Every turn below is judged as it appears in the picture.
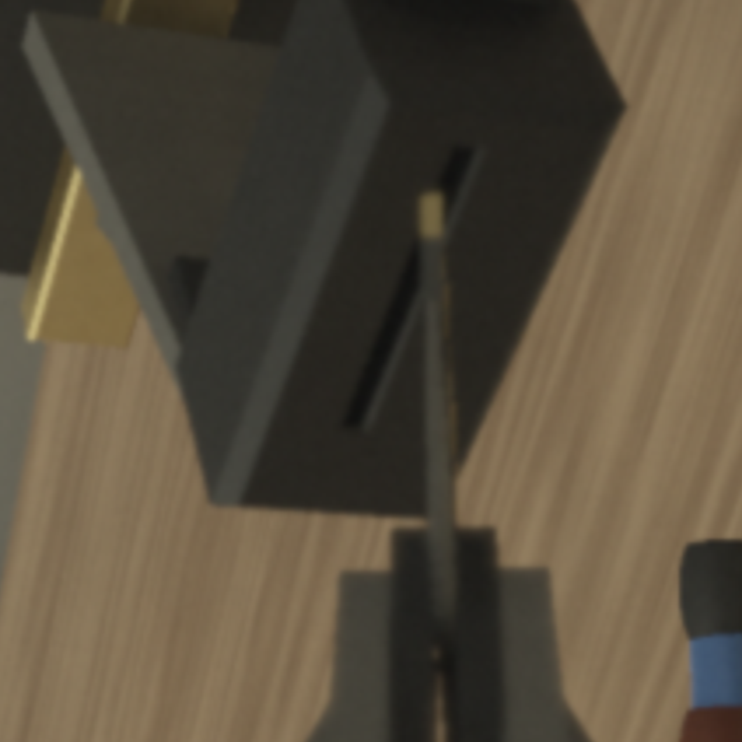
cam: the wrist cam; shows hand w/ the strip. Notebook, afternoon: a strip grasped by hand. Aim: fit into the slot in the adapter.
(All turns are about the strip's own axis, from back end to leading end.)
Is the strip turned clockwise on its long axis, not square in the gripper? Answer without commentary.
no
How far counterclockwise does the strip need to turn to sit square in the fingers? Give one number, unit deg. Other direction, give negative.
-2
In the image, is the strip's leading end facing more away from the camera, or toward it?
away
